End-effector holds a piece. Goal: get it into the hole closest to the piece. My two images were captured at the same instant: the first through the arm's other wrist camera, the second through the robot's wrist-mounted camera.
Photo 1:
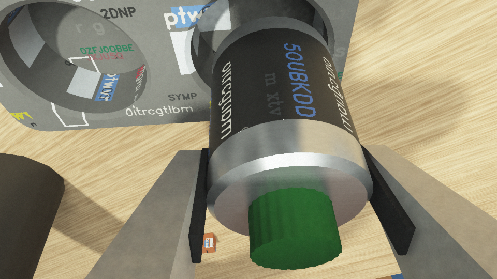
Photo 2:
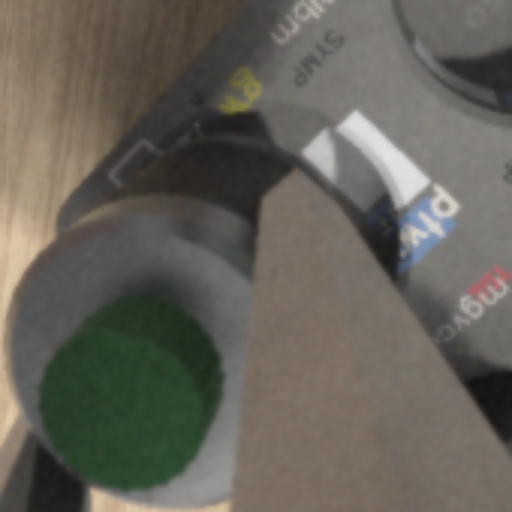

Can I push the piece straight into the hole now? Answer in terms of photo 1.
No. Move the piece 3.7 mm left and 4.2 mm to the near side. Then push it straight in.
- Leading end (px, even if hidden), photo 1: [270, 66]
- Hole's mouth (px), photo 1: [259, 57]
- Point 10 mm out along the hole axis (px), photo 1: [261, 74]
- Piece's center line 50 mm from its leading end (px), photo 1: [285, 180]
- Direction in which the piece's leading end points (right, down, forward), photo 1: [-0.04, -0.77, 0.64]
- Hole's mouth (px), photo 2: [262, 243]
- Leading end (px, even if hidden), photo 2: [232, 245]
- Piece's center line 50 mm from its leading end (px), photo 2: [163, 347]
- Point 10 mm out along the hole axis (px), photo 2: [253, 259]
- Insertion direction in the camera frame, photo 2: [0.27, -0.23, 0.93]
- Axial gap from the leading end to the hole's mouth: 1.1 mm
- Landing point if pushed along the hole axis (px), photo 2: [233, 243]
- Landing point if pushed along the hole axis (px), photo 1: [270, 65]
